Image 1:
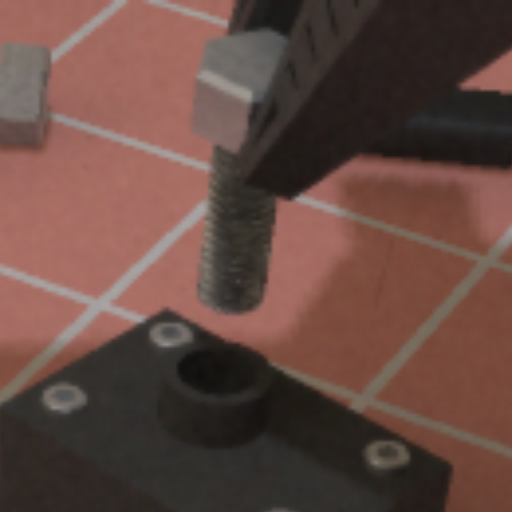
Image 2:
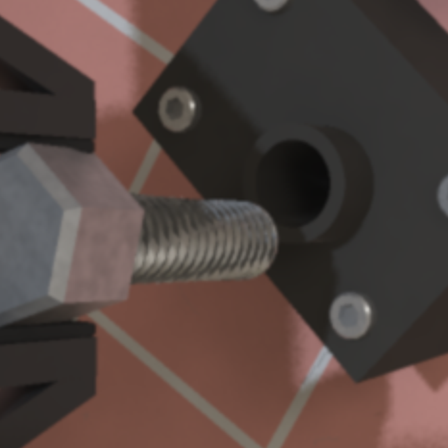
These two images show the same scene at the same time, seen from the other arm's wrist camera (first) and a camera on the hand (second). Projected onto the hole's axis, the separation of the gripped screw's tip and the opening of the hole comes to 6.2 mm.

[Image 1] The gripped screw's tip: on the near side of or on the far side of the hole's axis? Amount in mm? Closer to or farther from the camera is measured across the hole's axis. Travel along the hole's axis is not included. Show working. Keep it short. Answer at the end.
Image 1: tip at [230, 295], hole at [217, 371]
Image 2: tip at [246, 241], hole at [292, 183]
Let g be the gap along the axis, d the offset away from image 1's camera, and s the offset to the right in image 1
s ≈ 0.4 mm
In image 1 it looks 8.5 mm out along the axis: 0.83 g + 0.56 d = 8.5
In image 2 it looks 5.9 mm across the axis (down is positive): 0.99 d - 0.12 s = 5.9
Solving: g = 6.2 mm, d = 6.0 mm
Answer: far side, 6.0 mm

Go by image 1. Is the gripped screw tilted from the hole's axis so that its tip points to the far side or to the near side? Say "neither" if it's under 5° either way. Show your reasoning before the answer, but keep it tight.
If it were straight, the gripped screw would be seen about 57° from end-on
It's seen about 54° from end-on
Its rear end leans 57 - 54 = 3° to the near side, so its tip points to the far side
Answer: neither

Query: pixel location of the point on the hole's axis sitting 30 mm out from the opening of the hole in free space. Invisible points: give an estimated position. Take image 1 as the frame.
[245, 133]

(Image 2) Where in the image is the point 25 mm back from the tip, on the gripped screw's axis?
[53, 237]

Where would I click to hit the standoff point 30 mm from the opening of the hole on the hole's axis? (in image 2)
[76, 179]

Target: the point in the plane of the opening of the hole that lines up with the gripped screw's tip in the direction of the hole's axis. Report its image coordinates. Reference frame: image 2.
[282, 238]

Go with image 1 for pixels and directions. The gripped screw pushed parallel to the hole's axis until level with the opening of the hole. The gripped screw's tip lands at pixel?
[225, 342]
